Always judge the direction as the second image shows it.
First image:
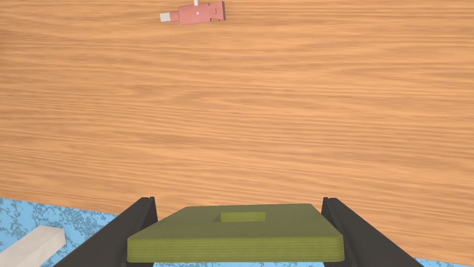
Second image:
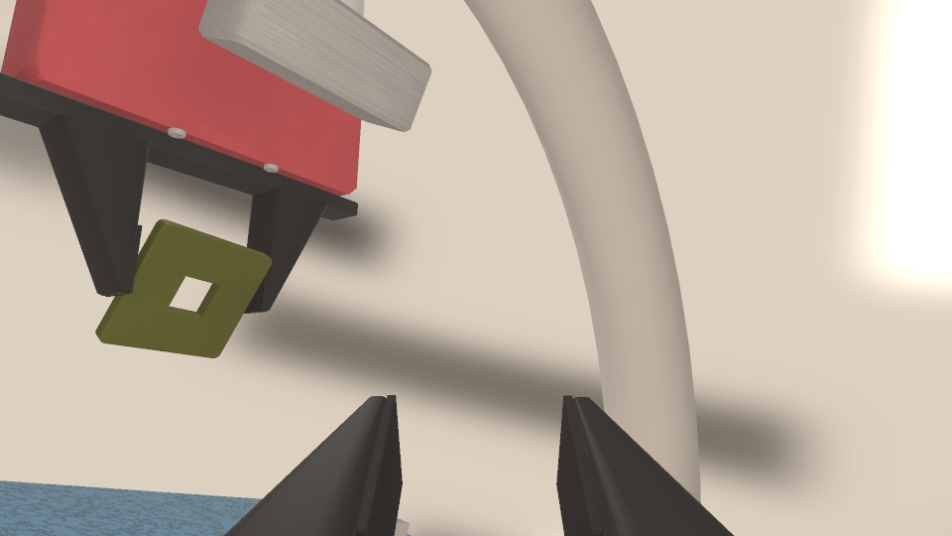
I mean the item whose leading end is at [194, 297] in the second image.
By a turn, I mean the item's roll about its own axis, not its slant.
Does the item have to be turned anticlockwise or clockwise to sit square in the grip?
anticlockwise
